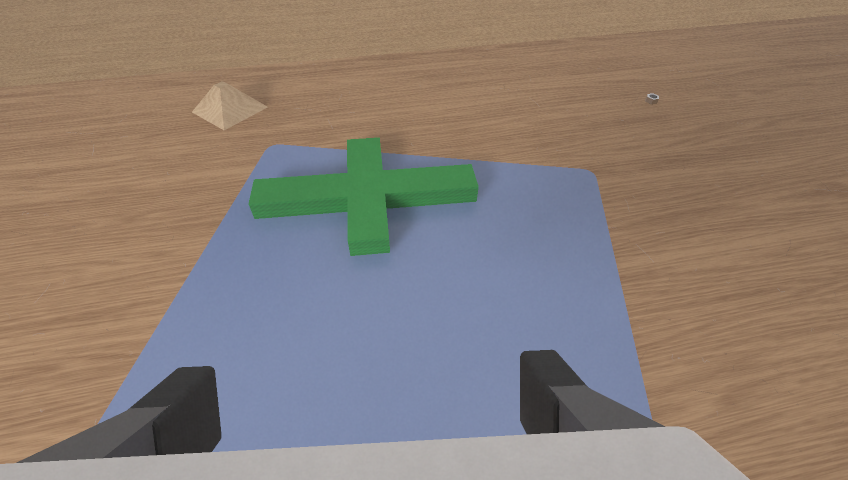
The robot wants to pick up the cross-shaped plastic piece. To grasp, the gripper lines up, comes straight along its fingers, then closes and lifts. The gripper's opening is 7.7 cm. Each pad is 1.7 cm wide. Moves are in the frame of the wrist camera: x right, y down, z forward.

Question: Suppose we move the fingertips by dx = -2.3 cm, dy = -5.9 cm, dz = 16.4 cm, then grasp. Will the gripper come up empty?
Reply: No
